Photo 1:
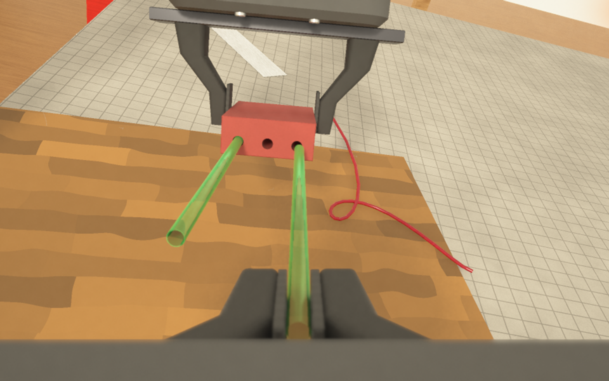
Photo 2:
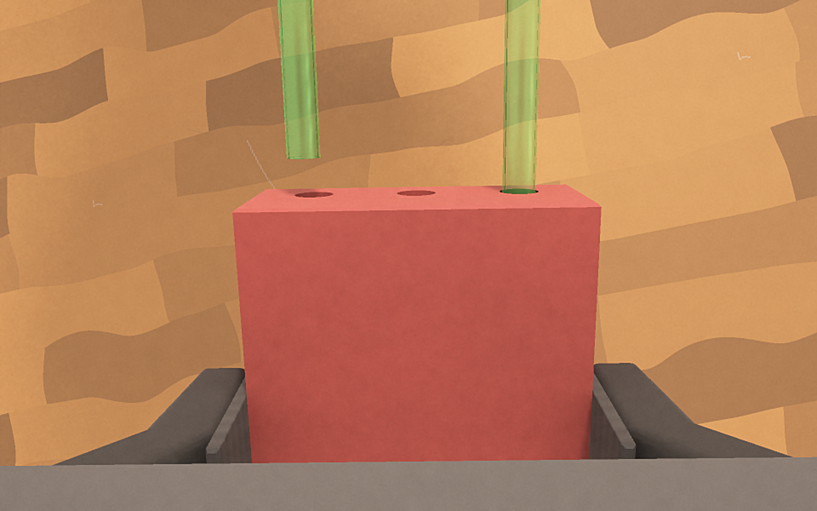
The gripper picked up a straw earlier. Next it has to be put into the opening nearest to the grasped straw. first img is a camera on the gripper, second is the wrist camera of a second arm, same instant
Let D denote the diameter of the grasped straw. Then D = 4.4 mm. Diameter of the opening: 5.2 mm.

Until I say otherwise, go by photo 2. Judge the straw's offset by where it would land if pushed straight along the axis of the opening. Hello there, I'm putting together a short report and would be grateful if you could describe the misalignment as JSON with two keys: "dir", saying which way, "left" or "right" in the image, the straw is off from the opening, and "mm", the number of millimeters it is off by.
{"dir": "left", "mm": 1}
